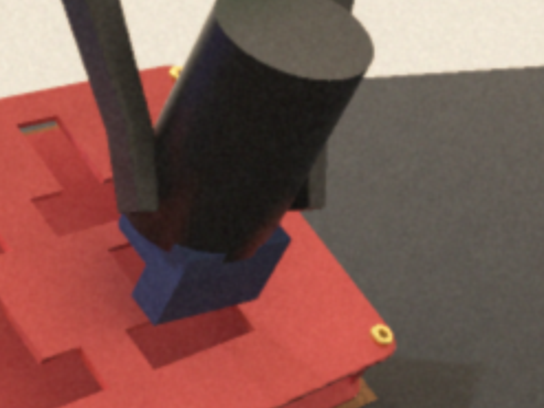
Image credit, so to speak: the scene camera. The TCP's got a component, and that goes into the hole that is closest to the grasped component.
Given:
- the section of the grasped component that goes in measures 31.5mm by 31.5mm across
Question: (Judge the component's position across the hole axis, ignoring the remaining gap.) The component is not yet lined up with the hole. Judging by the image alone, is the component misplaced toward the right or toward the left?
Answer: Toward the left

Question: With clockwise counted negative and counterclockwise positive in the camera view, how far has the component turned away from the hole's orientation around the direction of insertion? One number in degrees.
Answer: -5°

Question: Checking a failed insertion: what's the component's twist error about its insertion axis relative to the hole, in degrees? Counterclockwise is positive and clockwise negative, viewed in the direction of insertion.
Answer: -5°

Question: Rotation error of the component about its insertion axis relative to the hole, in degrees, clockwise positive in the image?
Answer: +5

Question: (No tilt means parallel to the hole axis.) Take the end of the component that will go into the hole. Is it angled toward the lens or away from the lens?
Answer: Toward the lens

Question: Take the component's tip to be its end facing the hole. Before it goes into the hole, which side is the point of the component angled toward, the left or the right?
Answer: It's angled toward the right.

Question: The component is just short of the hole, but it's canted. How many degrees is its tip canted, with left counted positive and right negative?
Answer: -5°

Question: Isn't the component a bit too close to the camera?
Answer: No

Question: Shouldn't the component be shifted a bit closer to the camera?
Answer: Yes

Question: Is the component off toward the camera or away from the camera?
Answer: away from the camera
